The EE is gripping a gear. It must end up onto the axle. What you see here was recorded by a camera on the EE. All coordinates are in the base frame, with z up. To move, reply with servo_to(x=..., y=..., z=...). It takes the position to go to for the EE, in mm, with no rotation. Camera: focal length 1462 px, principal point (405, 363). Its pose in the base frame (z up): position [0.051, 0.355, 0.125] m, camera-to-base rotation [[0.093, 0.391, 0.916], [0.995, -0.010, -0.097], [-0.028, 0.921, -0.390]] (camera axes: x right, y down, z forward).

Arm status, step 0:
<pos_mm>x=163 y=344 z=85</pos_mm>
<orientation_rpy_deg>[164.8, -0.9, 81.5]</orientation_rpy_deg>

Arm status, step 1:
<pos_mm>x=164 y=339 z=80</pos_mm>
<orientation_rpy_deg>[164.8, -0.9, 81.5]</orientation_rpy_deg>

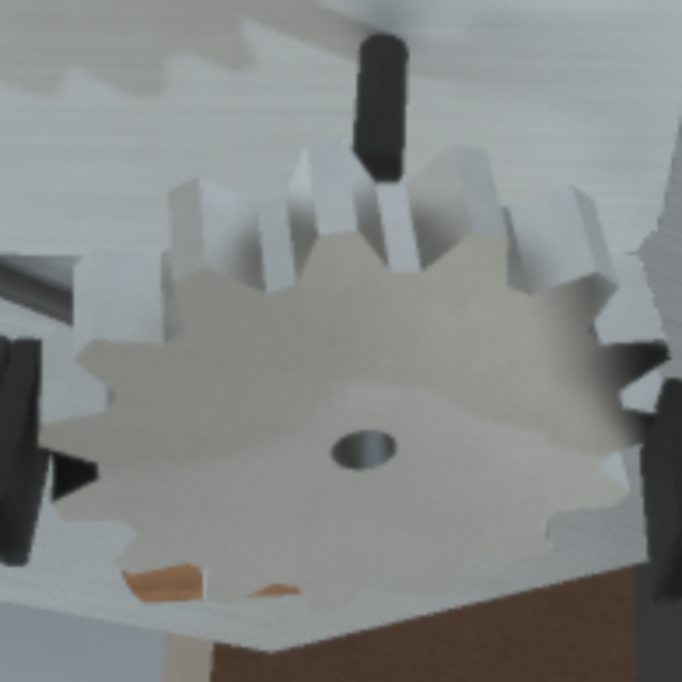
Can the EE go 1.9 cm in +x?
servo_to(x=183, y=339, z=80)
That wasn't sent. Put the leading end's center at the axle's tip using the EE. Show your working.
Now at x=164 y=339 z=80
Move by x=11 y=0 z=-25
x: 164 + 11 = 175
y: 339 + 0 = 339
z: 80 - 25 = 55
Final answer: servo_to(x=175, y=339, z=55)
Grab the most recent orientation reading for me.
[164.8, -0.9, 81.5]
